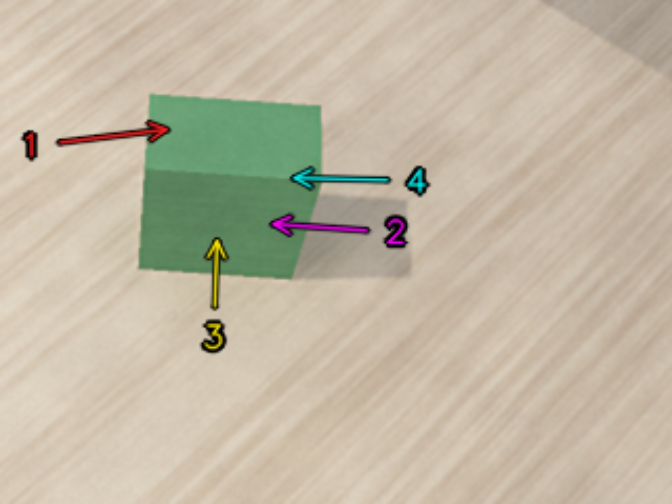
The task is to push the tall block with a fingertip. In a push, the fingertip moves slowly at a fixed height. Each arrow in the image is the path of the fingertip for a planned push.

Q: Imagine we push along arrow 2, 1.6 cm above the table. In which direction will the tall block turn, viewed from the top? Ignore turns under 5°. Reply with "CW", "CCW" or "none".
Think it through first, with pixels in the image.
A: The push goes from [367, 230] to [273, 223].
In the image, it goes mostly left.
The center of mass is at [224, 191]. Projected to the push's height, it's at [219, 220].
The push's line passes through the center of mass.
Pushing left, through the center of mass, slides it with almost no turn.
Answer: none
